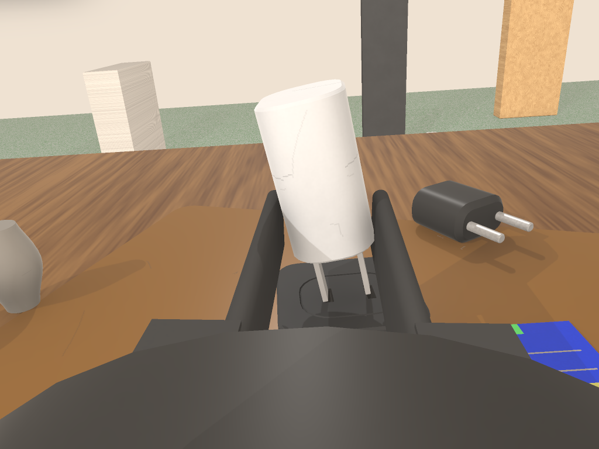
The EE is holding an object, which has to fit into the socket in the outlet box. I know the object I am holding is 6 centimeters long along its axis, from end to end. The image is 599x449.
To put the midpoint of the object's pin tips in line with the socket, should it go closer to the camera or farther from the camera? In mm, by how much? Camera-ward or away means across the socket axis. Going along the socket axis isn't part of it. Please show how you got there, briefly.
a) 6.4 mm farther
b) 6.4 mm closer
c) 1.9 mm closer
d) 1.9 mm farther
Tip at [346, 293], socket at [348, 293]
Gap along the axis ≈ 1.3 mm
Pushed straight in, it lands at [346, 296]
Its miss has a component of 3.3 px closer to the camera
Scale that way ≈ 1.78 px/mm
Offset = 3.3 / 1.78 = 1.9 mm
Answer: d

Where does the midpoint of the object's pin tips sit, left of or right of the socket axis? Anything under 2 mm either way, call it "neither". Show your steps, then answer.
Tip at [346, 293], socket at [348, 293]
Gap along the axis ≈ 1.3 mm
Pushed straight in, it lands at [346, 296]
Its miss has a component of 2.1 px left
Scale that way ≈ 3.32 px/mm
Offset = 2.1 / 3.32 = 0.6 mm
Answer: neither

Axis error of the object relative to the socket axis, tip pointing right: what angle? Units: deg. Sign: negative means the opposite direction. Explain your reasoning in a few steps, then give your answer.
Tip at [346, 293]
50 mm back along its center line: [308, 131]
If it were straight, that would be at [341, 126]
The difference has a component of 33.0 px left
At about 3.87 px/mm, that's 33.0 / 3.87 = 8.5 mm
Its top leans asin(8.5 / 50) = 10° that way, so its tip points right
Answer: 10

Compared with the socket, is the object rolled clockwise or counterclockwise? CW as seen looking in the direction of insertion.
Clockwise
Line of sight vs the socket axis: 58 degrees
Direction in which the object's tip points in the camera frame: [0.23, 0.89, 0.38]
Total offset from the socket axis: 2.0 mm
